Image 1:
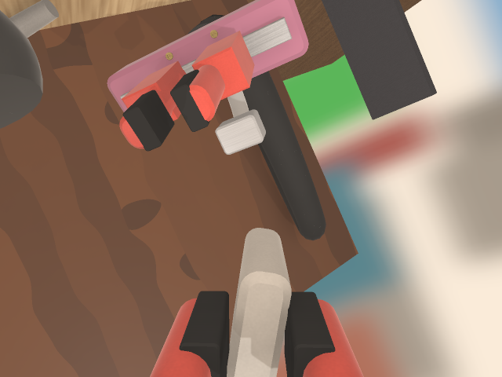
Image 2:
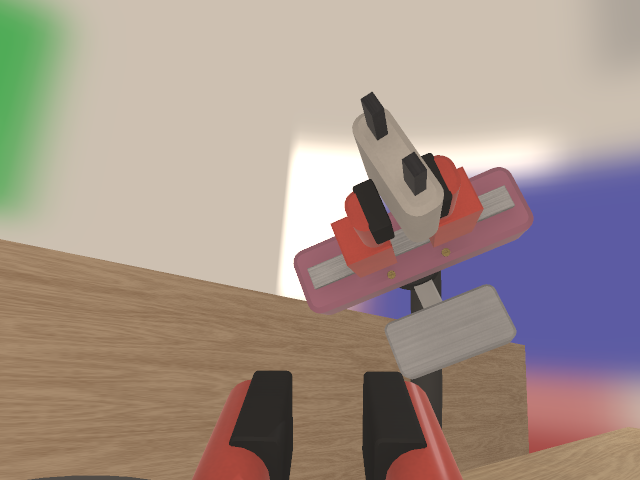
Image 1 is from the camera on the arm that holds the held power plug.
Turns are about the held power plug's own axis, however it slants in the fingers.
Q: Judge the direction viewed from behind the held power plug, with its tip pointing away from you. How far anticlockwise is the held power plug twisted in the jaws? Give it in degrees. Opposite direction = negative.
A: -9

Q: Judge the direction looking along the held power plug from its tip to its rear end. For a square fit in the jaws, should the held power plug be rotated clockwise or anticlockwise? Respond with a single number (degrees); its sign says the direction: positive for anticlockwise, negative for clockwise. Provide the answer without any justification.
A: -9
